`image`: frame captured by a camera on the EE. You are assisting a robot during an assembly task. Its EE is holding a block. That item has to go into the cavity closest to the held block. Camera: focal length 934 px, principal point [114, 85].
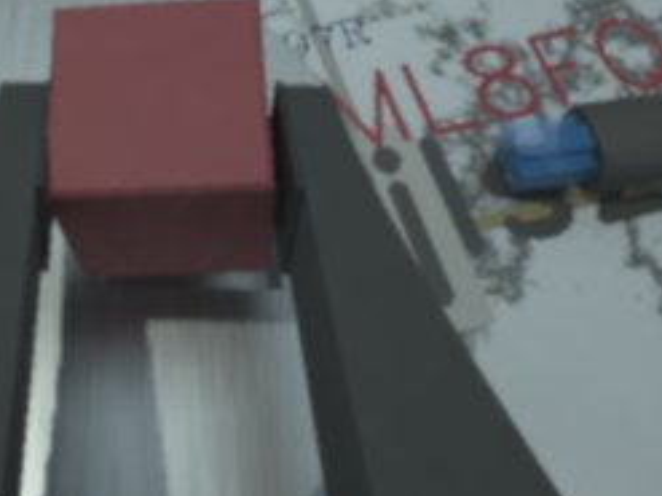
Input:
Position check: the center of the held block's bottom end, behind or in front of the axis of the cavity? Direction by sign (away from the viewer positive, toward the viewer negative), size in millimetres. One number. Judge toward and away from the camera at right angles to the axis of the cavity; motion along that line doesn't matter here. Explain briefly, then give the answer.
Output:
Bottom at [176, 189], cavity at [191, 203]
Gap along the axis ≈ 11.7 mm
Pushed straight in, it lands at [172, 216]
Its miss has a component of 16.3 px toward the viewer
Scale that way ≈ 5.17 px/mm
Offset = 16.3 / 5.17 = 3.2 mm
Answer: -3.2

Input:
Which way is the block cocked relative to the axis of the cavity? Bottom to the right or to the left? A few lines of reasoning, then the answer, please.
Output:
Bottom at [176, 189]
30 mm back along its center line: [158, 106]
If it were straight, that would be at [188, 100]
The difference has a component of 27.8 px to the left
At about 7.18 px/mm, that's 27.8 / 7.18 = 3.9 mm
Its rear end leans asin(3.9 / 30) = 7° that way, so its bottom points to the right
Answer: right

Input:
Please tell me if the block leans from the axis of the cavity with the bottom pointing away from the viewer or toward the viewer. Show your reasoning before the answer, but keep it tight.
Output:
Bottom at [176, 189]
30 mm back along its center line: [158, 106]
If it were straight, that would be at [188, 100]
The difference has a component of 10.2 px toward the viewer
At about 6.22 px/mm, that's 10.2 / 6.22 = 1.6 mm
Its rear end leans asin(1.6 / 30) = 3° that way, so its bottom points away from the viewer
Answer: away

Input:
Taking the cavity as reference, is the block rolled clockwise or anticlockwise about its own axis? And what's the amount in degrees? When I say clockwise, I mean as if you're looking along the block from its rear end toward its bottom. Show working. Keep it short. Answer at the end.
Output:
Across its bottom, its midline runs from [93, 193] to [260, 185]
Matched to the cavity, that would run from [93, 191] to [260, 187]
So it's rolled about 1° anticlockwise
Answer: anticlockwise, 1°
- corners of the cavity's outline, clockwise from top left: [107, 125], [272, 129], [283, 290], [101, 285]
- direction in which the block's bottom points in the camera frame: [0.14, 0.48, 0.87]
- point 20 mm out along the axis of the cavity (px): [200, 153]
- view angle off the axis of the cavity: 24°
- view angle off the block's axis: 23°
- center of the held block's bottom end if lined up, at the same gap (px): [196, 175]
